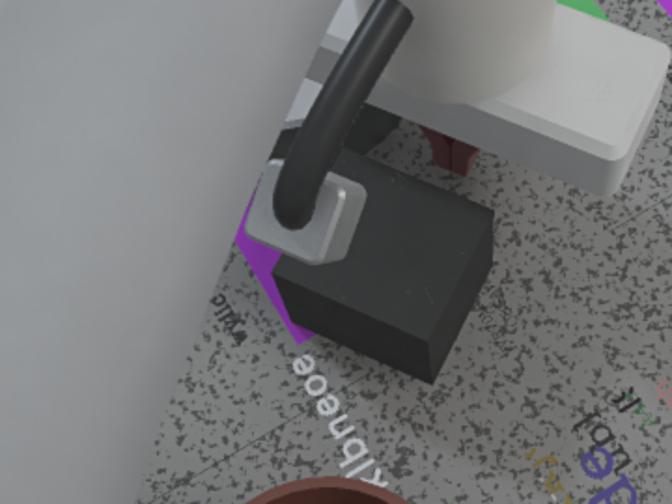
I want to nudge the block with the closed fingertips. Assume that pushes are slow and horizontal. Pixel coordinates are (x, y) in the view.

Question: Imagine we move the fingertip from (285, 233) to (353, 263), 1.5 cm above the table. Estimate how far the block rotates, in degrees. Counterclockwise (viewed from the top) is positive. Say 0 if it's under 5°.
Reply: 0
